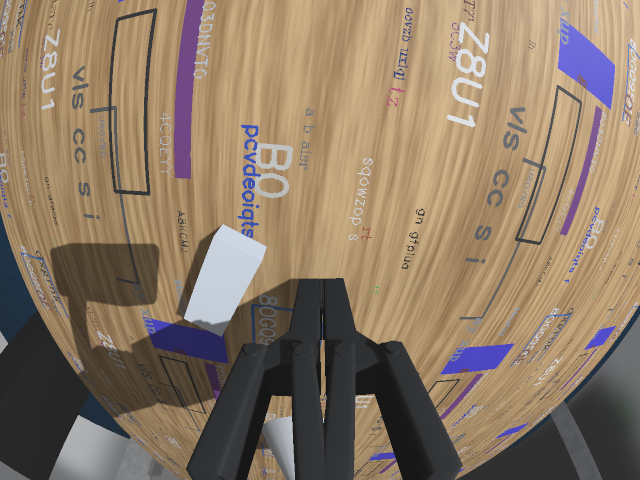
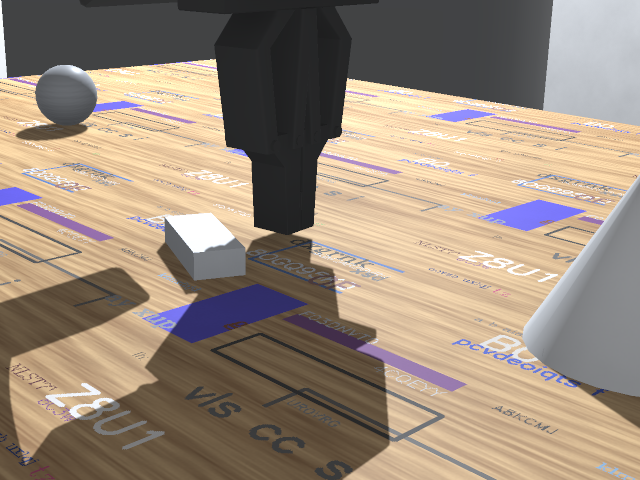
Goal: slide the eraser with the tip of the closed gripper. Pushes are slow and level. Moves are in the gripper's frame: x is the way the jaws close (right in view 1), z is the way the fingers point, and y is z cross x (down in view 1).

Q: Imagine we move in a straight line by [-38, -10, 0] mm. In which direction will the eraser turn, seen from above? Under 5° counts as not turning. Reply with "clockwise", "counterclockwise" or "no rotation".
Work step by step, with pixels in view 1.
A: The push goes from [321, 296] to [231, 276].
In view 1, it goes mostly left.
The center of mass is at [220, 286].
The push's line passes above the center of mass.
Pushing left, above the center of mass, turns it counterclockwise.
Answer: counterclockwise
